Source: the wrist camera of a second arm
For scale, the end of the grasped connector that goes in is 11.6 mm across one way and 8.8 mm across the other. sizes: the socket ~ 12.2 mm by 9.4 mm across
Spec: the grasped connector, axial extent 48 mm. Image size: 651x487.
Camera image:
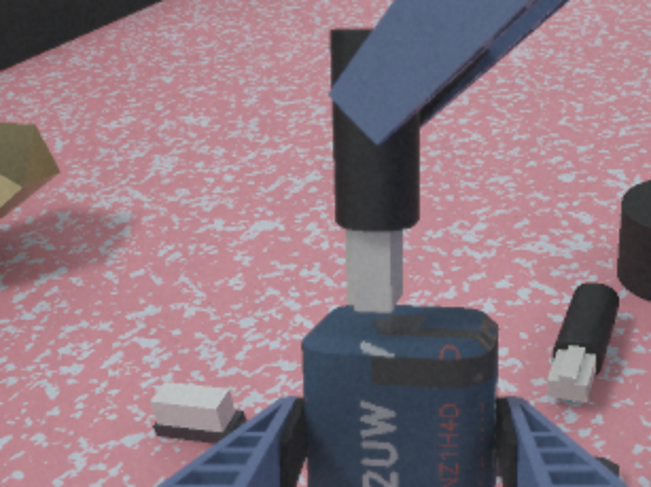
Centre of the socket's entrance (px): (402, 323)
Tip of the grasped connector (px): (379, 303)
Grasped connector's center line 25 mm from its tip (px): (377, 166)
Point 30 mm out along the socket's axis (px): (401, 163)
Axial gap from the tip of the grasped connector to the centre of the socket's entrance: 4.7 mm
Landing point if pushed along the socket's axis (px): (379, 328)
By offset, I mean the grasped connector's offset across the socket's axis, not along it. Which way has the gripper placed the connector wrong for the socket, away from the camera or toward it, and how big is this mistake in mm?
Toward the camera, 2.6 mm.
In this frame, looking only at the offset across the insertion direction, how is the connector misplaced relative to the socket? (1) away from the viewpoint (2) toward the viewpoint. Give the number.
2
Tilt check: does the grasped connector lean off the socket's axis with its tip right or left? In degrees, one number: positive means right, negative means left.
0
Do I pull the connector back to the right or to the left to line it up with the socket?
right
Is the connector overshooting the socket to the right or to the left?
left
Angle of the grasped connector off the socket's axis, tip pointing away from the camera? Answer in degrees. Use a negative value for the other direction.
+3
